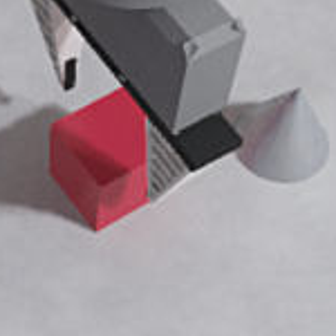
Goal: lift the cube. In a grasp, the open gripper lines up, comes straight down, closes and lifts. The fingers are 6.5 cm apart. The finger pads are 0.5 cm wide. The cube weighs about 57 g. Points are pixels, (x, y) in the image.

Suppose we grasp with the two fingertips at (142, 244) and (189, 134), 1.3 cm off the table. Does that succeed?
No
